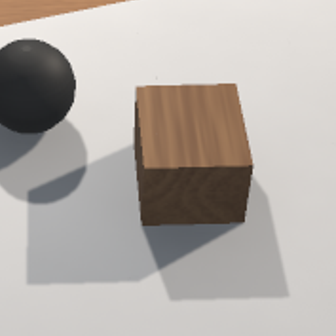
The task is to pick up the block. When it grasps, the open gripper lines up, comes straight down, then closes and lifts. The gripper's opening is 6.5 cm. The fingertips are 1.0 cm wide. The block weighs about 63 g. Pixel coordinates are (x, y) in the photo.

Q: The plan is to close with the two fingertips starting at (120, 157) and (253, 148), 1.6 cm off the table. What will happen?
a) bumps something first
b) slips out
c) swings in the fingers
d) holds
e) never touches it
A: d
